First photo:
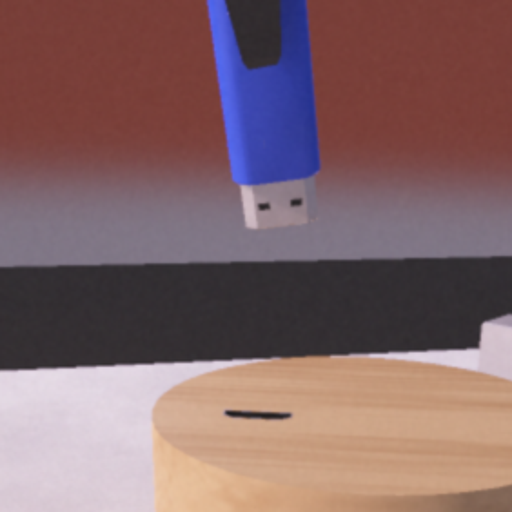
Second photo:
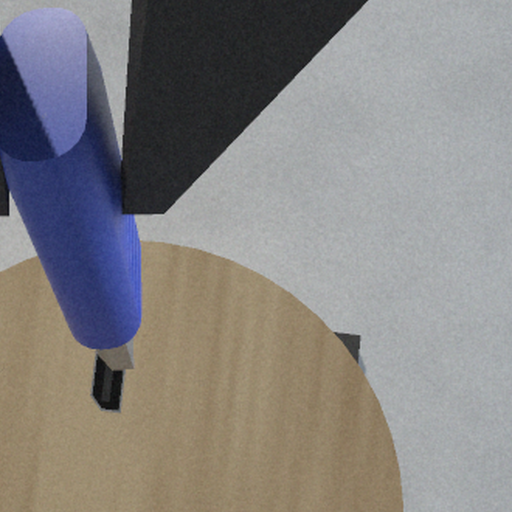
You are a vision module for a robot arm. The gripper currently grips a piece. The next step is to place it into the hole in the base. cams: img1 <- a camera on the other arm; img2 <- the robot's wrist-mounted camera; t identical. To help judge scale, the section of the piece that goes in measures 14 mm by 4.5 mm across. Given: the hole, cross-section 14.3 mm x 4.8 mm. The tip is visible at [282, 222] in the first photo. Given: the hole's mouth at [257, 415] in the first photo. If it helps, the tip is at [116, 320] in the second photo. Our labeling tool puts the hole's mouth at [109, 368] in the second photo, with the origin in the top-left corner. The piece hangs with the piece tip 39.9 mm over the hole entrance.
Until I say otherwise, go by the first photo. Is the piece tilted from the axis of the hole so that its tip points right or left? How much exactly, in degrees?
right, 8°

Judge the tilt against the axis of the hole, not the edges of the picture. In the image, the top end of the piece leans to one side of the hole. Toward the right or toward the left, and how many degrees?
Toward the left, 8°

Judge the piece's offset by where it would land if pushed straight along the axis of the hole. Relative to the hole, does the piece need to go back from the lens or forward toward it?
Back from the lens, 2 mm.
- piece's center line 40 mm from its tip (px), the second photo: [53, 121]
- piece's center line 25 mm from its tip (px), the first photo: [266, 84]
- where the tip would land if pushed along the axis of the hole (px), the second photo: [98, 393]
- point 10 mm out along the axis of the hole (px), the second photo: [114, 351]

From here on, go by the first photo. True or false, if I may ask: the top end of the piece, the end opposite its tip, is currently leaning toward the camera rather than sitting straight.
True

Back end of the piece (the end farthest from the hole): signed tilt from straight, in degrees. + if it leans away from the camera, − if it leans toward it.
-13°
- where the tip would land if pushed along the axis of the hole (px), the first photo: [278, 418]

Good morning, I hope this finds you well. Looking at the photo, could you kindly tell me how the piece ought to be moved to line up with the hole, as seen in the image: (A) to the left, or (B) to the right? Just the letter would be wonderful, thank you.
A

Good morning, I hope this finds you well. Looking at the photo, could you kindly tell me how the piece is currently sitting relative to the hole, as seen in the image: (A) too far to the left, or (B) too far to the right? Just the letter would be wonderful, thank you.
B

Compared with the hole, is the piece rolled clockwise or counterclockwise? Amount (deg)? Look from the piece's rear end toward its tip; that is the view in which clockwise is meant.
counterclockwise, 7°

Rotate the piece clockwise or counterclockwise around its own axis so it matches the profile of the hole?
clockwise

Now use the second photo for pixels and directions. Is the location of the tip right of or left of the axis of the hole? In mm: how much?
left, 2 mm

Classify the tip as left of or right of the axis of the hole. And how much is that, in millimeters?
left, 2 mm
